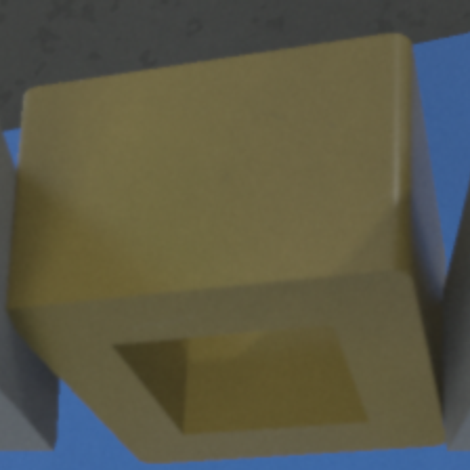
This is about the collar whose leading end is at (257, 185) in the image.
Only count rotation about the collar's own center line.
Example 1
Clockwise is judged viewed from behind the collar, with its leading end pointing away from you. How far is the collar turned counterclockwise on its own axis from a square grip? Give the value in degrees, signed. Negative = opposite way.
13

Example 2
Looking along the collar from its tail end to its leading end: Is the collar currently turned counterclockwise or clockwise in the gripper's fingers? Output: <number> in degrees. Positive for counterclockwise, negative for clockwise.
13

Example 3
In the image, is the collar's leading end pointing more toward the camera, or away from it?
away

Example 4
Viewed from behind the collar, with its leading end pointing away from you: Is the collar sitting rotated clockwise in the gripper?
no

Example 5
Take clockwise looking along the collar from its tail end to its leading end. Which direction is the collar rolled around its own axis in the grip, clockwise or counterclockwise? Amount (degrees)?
counterclockwise, 13°
